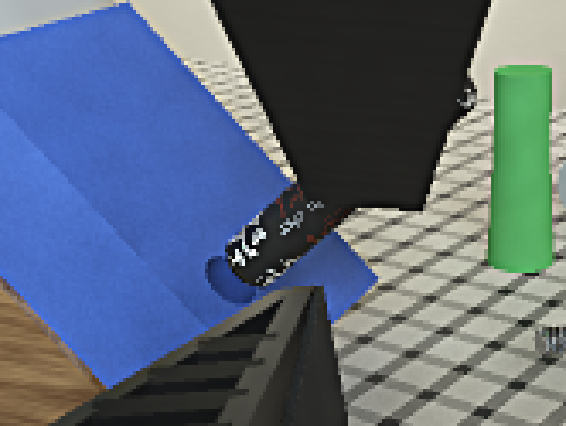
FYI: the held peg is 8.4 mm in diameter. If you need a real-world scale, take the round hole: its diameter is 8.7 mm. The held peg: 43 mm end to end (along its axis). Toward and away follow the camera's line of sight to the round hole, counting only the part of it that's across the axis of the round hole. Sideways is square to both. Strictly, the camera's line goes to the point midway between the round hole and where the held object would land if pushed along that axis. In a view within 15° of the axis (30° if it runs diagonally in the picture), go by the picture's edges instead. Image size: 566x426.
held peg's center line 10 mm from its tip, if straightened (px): (283, 227)
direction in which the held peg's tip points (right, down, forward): [-0.71, 0.52, 0.47]
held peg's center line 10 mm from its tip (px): (288, 228)
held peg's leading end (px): (243, 268)
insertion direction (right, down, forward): [-0.64, 0.52, 0.56]
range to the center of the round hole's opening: 16.0 cm
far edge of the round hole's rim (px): (243, 267)
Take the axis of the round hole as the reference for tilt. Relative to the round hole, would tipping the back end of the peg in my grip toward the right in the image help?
No
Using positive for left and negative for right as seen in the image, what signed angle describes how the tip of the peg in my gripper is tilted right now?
3.4°
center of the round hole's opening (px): (230, 280)
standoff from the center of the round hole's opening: 4.2 mm
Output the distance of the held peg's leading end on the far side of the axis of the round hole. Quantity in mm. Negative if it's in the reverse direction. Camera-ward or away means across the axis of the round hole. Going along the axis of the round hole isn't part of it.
-1.1
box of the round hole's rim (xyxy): [205, 256, 255, 304]
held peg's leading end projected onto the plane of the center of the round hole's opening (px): (228, 284)
